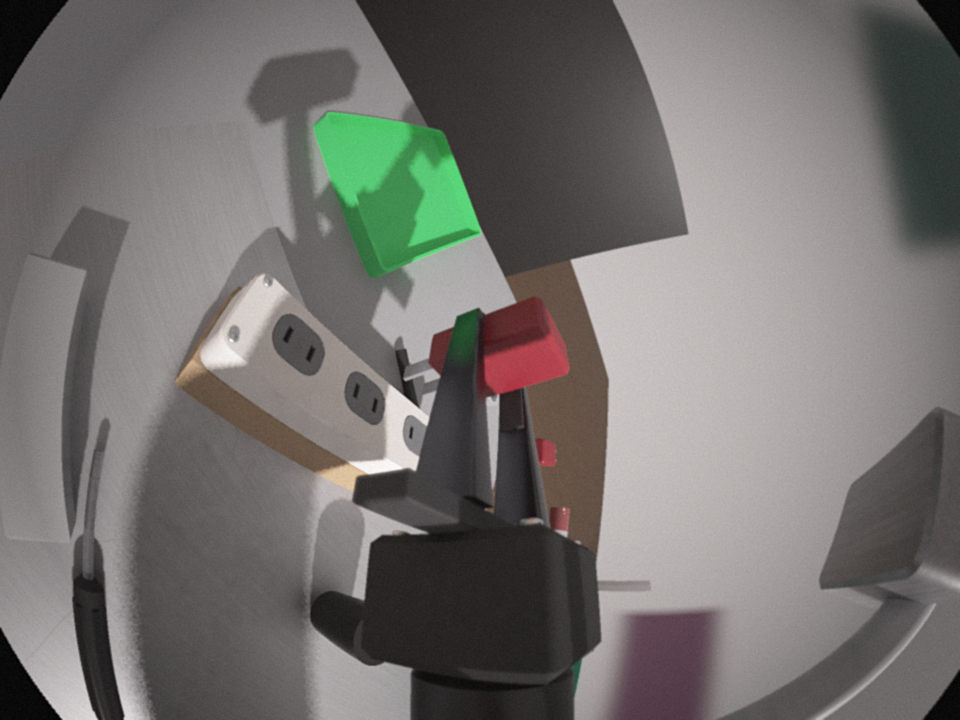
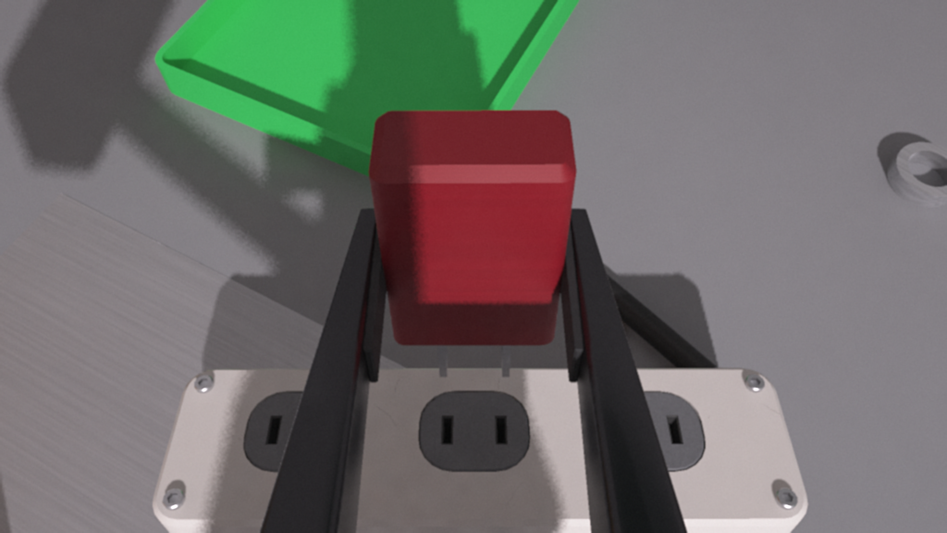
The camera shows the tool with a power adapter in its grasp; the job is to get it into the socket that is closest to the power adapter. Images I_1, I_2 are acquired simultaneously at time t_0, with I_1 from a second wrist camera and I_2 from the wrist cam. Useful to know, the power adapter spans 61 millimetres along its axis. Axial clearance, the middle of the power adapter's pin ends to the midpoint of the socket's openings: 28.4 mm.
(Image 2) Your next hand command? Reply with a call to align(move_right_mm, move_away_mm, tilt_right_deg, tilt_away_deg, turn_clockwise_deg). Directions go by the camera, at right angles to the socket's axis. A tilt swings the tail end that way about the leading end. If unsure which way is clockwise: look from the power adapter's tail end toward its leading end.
align(-0.1, 0.0, 0, 0, 0)
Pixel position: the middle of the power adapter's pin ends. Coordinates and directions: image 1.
[414, 382]
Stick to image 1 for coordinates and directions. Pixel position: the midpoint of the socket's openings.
[365, 398]
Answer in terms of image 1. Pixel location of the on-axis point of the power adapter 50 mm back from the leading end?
[527, 344]
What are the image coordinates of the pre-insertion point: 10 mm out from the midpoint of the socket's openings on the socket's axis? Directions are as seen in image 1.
[381, 393]
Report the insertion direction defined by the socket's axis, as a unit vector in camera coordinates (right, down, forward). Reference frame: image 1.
[-0.89, 0.29, 0.35]
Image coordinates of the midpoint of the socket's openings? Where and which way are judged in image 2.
[474, 429]
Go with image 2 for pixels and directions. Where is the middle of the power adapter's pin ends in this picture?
[474, 364]
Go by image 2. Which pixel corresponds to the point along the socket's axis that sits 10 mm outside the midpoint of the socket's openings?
[474, 408]
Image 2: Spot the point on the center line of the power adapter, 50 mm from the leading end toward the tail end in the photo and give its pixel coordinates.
[472, 192]
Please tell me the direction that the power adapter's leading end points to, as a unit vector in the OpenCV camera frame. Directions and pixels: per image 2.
[0.01, 0.64, 0.77]
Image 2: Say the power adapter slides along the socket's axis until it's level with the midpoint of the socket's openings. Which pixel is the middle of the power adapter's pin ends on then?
[474, 429]
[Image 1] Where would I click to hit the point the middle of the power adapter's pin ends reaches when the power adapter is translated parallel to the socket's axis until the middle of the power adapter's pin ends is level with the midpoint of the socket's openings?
[366, 398]
